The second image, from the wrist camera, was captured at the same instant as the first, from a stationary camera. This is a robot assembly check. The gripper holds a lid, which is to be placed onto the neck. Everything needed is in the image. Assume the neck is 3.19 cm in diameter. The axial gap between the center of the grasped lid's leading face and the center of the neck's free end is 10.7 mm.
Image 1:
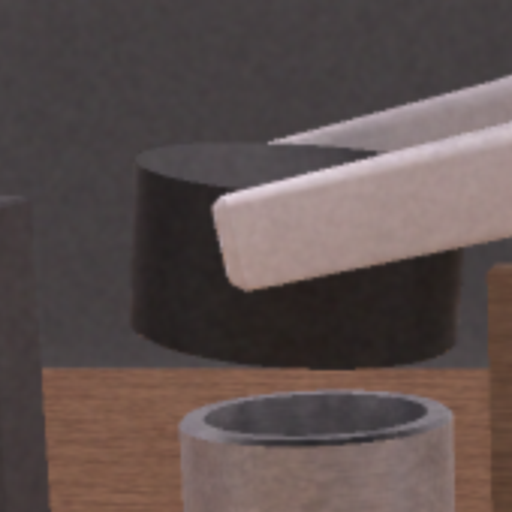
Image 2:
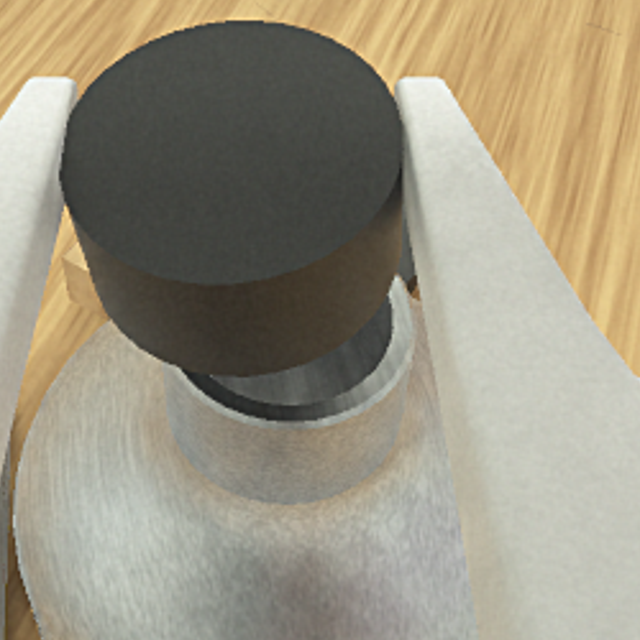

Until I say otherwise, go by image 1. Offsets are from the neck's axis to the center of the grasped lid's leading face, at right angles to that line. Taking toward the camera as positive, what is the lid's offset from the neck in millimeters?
6 mm

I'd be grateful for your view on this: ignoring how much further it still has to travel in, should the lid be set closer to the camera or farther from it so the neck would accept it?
farther

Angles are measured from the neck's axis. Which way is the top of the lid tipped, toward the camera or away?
toward

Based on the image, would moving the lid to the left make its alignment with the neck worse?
Yes

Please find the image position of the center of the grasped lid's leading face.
(293, 330)

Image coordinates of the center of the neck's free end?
(315, 413)

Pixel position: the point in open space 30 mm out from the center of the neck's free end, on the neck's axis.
(306, 153)

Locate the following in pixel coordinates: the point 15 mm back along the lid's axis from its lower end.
(301, 198)

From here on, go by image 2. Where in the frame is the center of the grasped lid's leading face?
(245, 239)

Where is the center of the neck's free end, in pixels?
(287, 313)

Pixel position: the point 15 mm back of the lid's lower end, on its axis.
(232, 159)

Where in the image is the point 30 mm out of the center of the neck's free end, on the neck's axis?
(295, 141)

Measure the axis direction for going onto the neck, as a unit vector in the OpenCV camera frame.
[-0.01, 0.72, 0.69]

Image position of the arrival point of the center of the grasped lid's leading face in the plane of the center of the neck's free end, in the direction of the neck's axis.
(245, 294)

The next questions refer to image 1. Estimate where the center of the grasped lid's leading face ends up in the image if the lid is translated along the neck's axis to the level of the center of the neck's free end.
(297, 423)
